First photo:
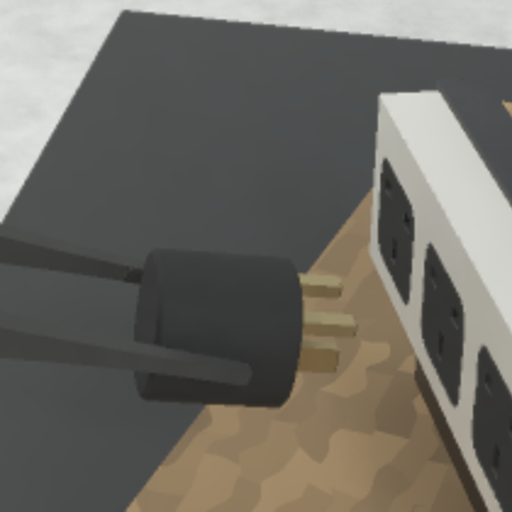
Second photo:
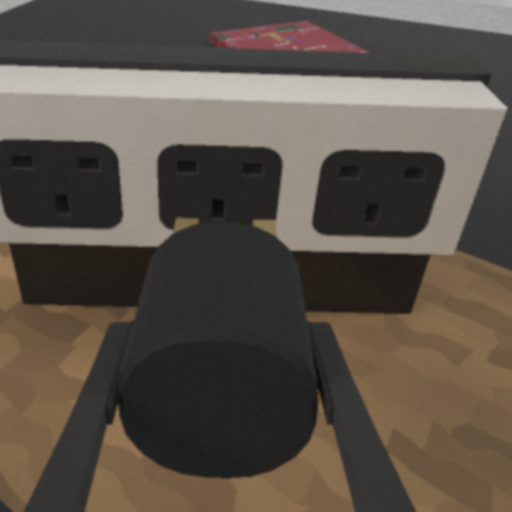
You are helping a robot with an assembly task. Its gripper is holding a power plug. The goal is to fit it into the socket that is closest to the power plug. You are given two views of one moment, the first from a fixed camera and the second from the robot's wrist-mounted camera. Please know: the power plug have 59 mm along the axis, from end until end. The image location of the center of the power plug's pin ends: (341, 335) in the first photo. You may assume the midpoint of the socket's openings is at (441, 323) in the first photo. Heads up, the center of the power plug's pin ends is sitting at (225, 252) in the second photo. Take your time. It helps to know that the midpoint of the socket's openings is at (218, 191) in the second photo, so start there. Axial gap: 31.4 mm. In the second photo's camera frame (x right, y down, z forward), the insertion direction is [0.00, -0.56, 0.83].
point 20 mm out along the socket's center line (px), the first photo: (377, 328)
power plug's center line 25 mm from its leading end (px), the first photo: (259, 330)
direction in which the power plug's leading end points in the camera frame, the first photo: [0.97, 0.12, 0.21]
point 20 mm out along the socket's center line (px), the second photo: (218, 228)
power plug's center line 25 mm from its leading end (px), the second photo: (222, 306)
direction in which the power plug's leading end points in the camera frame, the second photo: [0.04, -0.45, 0.89]
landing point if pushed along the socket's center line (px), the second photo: (224, 191)
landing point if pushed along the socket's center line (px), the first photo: (443, 327)

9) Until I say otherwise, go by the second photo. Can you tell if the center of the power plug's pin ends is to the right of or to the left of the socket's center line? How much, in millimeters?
2.0 mm right

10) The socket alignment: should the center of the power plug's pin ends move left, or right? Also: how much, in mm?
2.0 mm left

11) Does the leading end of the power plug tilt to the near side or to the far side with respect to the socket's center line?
far side

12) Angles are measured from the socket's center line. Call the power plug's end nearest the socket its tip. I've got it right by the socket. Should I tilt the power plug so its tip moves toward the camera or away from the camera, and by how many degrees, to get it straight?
Tip toward the camera, 7.7°

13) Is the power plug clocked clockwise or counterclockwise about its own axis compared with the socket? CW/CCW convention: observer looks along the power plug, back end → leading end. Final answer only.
counterclockwise

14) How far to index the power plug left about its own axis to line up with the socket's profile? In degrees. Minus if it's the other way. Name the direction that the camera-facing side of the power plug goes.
-2.1

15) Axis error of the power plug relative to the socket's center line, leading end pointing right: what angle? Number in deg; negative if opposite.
2.1
